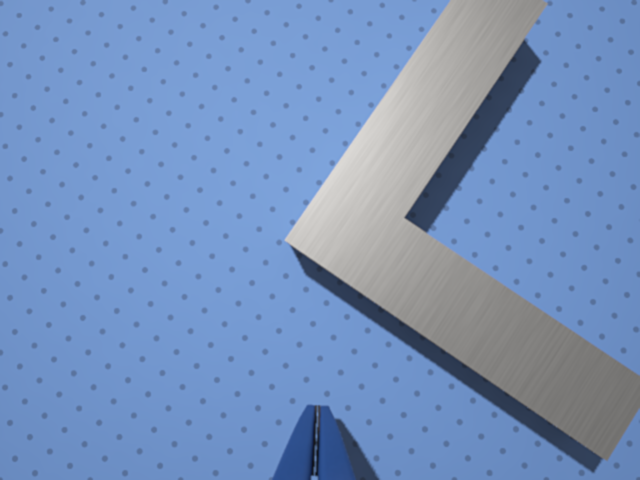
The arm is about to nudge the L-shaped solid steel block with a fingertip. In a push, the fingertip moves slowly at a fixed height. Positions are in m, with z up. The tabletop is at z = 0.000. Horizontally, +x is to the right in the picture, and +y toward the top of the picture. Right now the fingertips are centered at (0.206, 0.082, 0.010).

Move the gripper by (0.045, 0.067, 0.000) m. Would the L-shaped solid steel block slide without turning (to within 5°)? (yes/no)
yes
